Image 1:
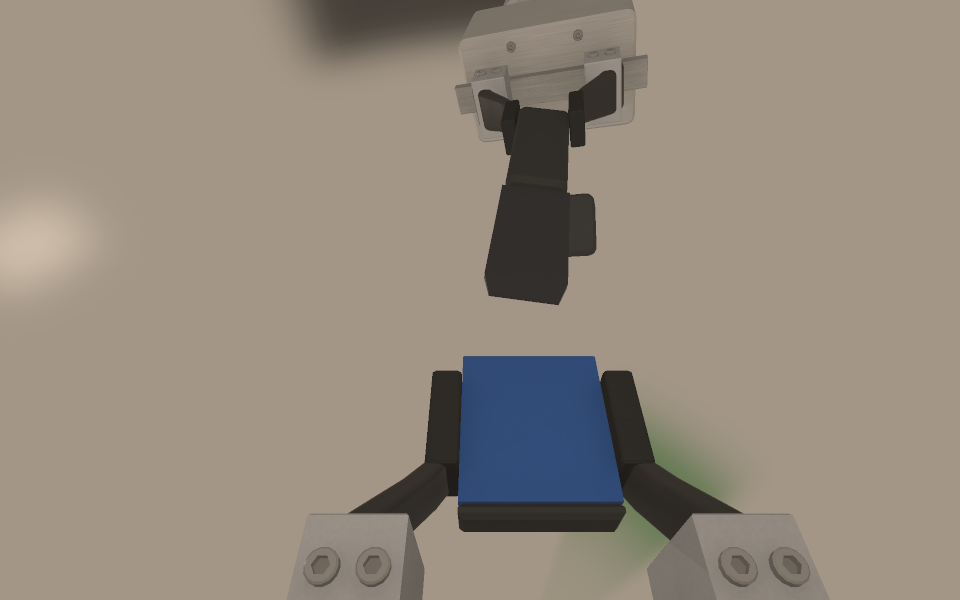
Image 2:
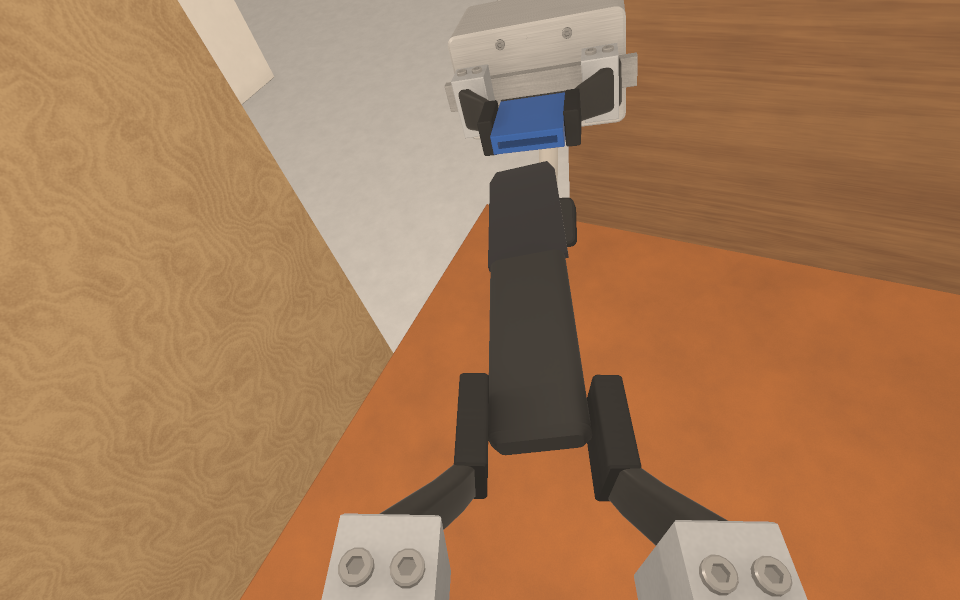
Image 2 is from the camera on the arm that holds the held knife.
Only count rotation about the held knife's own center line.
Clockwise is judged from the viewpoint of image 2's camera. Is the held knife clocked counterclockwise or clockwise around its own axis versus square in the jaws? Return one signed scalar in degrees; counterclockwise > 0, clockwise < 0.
15
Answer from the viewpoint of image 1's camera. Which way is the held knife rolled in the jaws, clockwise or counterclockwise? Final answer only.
Clockwise
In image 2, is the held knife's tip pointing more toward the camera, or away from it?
Away
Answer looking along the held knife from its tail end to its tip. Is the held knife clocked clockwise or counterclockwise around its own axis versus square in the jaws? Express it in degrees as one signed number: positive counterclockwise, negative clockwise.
15
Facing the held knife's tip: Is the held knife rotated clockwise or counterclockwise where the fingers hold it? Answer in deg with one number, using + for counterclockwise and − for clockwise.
-15
